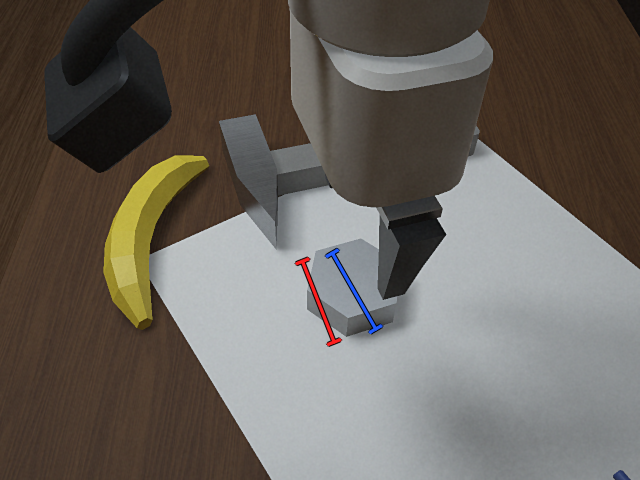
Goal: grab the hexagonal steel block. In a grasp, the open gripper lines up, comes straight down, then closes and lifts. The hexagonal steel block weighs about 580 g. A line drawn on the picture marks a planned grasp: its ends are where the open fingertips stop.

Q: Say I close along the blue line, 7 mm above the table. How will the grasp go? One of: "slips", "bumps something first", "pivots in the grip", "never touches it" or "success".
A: success
